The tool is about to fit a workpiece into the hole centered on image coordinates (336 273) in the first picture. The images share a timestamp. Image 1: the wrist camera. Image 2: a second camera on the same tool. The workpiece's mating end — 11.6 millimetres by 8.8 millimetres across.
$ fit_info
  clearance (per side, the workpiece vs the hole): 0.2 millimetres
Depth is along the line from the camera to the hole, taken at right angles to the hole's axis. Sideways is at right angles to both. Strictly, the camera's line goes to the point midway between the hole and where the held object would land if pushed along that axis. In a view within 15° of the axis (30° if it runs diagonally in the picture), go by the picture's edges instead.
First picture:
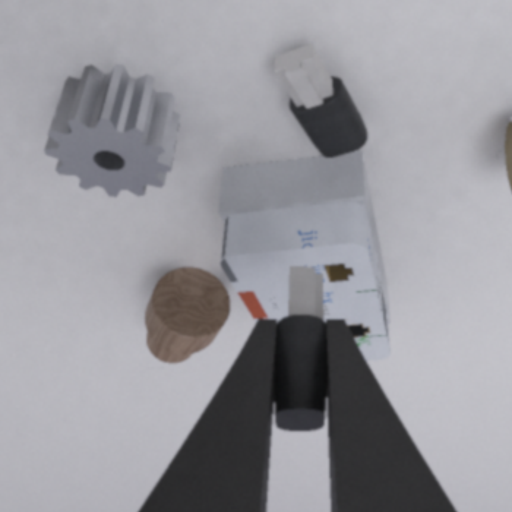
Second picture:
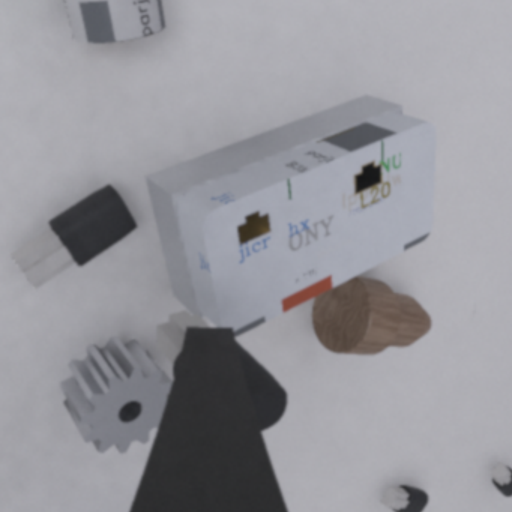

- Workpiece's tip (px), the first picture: [302, 277]
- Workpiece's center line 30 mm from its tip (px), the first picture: [300, 387]
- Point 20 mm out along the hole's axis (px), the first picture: [337, 326]
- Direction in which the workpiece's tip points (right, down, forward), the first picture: [-0.02, -0.83, 0.56]
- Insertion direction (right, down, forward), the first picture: [-0.02, -0.83, 0.56]
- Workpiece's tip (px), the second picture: [176, 329]
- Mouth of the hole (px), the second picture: [254, 229]
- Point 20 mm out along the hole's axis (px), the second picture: [291, 254]
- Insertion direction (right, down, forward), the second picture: [-0.53, -0.40, 0.75]
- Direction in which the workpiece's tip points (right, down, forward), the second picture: [-0.53, -0.40, 0.75]
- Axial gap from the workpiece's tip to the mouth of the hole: 24.4 mm
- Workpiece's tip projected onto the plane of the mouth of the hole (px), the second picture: [139, 289]
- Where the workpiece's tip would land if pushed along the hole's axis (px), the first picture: [303, 203]
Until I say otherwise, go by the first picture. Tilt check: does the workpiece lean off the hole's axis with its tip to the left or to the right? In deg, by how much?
0°
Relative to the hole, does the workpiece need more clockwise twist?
No.
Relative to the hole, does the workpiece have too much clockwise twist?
Yes.
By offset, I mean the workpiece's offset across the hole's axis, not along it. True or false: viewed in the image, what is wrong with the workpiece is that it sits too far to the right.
False
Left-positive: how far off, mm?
10.3 mm
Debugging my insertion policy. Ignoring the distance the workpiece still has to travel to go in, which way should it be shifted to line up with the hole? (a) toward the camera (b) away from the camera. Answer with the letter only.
b
